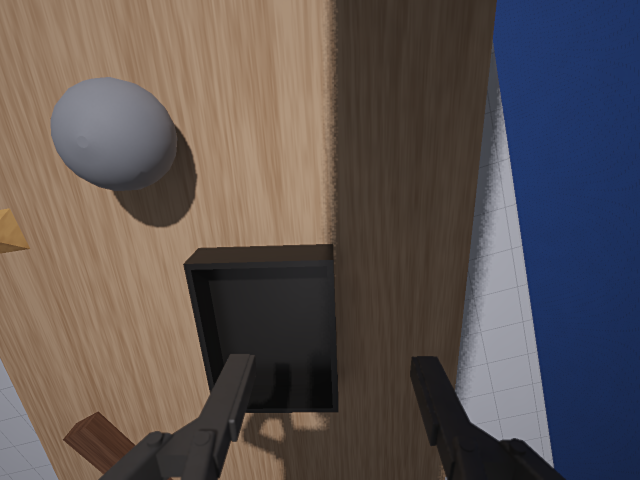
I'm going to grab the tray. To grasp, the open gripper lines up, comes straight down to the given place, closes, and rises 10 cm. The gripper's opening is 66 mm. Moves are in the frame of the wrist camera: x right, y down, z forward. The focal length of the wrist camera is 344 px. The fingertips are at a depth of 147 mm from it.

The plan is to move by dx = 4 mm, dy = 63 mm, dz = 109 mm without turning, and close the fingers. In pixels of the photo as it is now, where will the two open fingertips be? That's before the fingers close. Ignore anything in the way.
(288, 395) and (377, 396)

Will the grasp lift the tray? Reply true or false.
false

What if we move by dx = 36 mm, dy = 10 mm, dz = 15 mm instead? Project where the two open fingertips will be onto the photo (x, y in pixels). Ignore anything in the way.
(338, 373) and (479, 375)

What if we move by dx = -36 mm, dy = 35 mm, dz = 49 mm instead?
(208, 393) and (323, 395)
